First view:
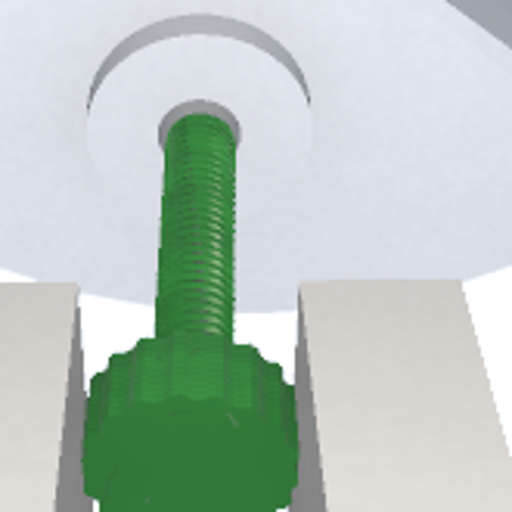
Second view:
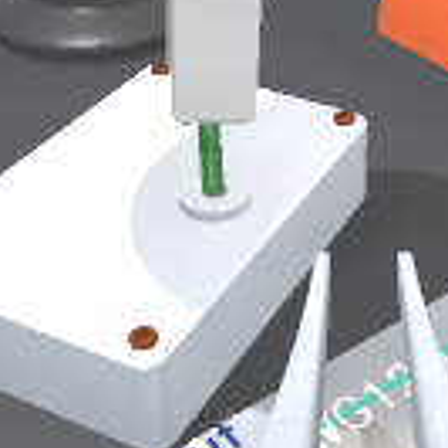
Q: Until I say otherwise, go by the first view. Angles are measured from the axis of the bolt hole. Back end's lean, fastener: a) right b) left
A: b
